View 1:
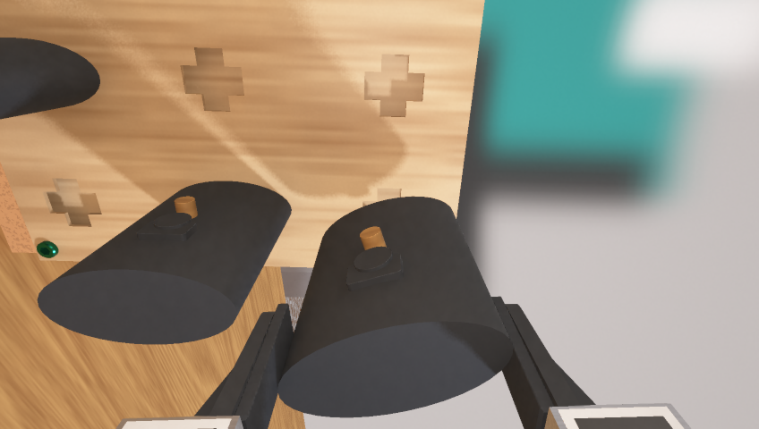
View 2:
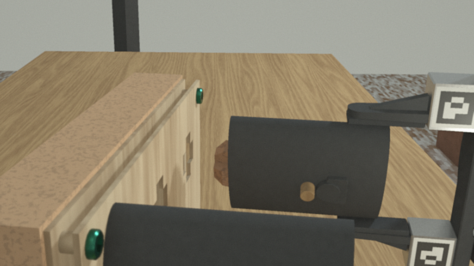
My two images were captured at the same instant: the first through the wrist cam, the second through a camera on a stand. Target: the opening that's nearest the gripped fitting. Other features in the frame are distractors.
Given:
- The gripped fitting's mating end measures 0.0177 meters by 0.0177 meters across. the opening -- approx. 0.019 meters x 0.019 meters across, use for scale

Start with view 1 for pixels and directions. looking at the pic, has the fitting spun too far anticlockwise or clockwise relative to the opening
anticlockwise
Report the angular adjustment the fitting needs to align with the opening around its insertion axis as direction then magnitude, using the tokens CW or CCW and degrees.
CW 19
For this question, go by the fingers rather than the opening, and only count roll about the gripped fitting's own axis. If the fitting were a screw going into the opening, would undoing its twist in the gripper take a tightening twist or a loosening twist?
It would take a tightening twist of 15 degrees.
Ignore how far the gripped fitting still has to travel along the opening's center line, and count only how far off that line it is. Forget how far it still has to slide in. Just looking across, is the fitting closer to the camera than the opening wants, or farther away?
closer
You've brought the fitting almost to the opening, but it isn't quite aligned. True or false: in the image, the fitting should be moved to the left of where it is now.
False
